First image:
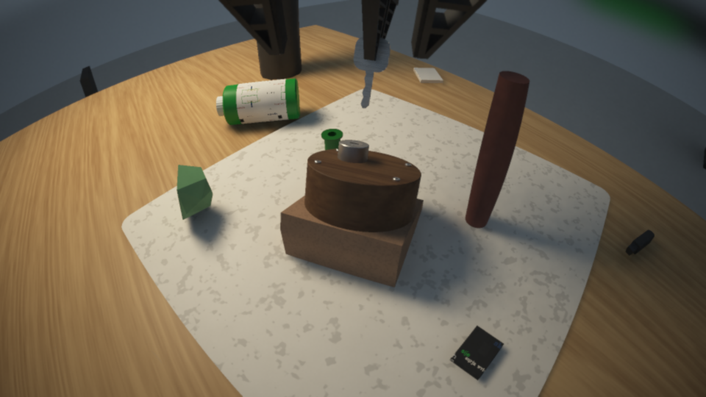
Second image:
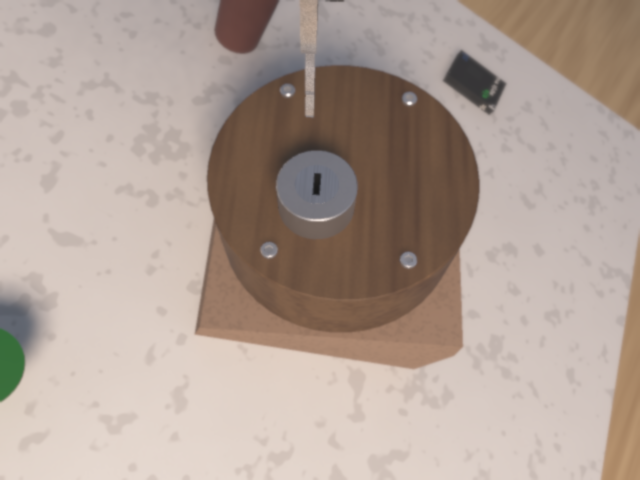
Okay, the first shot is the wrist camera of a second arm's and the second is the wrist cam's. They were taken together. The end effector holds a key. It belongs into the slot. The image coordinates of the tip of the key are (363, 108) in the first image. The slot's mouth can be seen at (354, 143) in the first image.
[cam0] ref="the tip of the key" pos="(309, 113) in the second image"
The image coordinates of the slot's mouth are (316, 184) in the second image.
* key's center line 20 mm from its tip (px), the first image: (367, 83)
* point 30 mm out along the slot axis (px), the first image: (358, 106)
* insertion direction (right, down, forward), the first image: [-0.12, 0.92, 0.38]
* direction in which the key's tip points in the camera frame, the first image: [-0.14, 0.91, 0.39]
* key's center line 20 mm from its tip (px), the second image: (310, 56)
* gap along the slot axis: 29.1 mm
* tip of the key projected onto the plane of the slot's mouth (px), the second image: (309, 173)
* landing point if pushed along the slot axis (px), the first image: (359, 143)
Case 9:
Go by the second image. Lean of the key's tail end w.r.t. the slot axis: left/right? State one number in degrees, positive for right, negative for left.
0
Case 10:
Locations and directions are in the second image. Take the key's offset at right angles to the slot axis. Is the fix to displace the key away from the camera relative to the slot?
No
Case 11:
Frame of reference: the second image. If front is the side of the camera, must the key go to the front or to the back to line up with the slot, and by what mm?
To the front, 3.6 mm.
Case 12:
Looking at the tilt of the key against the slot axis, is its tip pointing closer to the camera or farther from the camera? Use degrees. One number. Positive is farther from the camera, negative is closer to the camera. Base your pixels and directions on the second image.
-1
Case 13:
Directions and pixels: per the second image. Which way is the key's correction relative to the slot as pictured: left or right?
Right
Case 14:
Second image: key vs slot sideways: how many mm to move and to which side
2.2 mm, right
